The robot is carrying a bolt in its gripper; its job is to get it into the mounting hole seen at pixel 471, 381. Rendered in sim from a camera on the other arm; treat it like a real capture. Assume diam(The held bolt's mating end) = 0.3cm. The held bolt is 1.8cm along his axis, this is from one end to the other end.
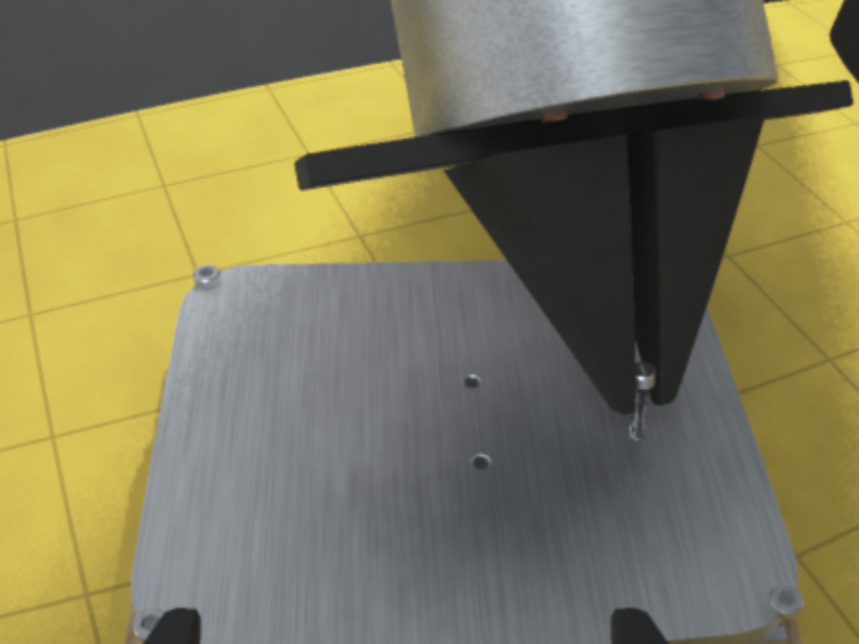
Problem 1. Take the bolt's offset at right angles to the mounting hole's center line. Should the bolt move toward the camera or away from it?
away
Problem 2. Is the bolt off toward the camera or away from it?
toward
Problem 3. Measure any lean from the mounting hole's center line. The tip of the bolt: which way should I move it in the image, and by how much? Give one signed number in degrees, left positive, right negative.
5°
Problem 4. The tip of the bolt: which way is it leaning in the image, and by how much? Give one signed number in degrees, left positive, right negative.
-5°
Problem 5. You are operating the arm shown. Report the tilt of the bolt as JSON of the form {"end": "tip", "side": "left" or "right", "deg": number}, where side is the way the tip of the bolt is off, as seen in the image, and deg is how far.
{"end": "tip", "side": "right", "deg": 5}
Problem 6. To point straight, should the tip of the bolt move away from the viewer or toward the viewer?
away
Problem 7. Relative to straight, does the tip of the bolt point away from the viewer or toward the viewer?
toward
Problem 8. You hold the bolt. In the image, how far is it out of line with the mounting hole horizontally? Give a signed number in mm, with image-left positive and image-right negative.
-37 mm
